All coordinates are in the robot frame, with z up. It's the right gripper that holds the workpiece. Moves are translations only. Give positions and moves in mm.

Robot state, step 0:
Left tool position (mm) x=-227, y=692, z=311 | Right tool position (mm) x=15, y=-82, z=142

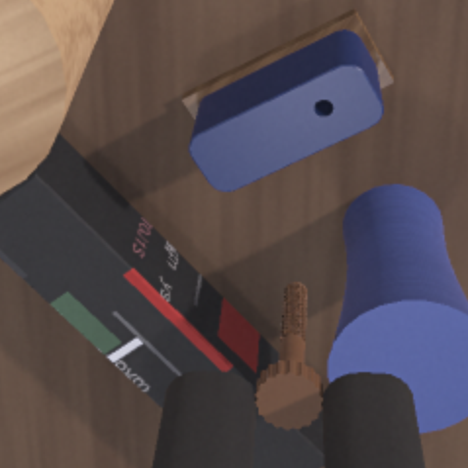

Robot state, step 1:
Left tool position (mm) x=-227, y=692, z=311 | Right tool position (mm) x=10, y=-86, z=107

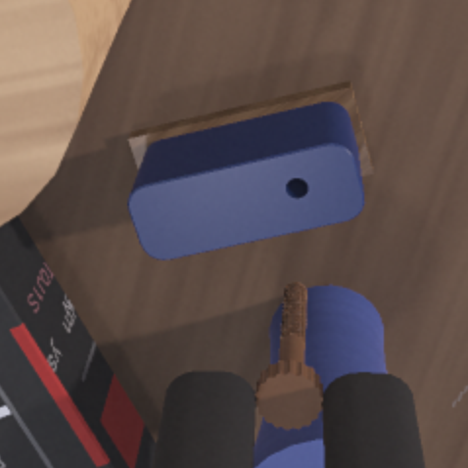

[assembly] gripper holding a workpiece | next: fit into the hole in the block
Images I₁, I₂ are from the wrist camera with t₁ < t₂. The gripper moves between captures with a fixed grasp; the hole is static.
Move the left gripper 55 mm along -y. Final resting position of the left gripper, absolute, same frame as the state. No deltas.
x=-227, y=637, z=311
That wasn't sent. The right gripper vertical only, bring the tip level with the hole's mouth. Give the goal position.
x=10, y=-86, z=71
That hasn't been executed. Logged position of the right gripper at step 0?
x=15, y=-82, z=142
